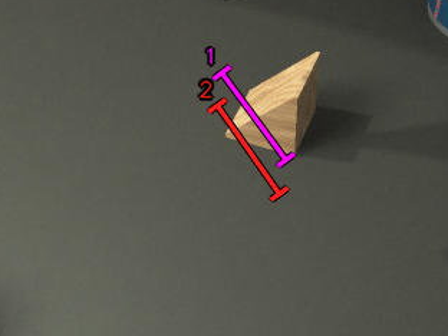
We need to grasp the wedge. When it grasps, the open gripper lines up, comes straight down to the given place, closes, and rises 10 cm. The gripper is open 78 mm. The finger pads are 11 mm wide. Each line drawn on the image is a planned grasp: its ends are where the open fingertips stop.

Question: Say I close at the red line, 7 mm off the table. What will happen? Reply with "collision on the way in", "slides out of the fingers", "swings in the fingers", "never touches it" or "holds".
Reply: slides out of the fingers
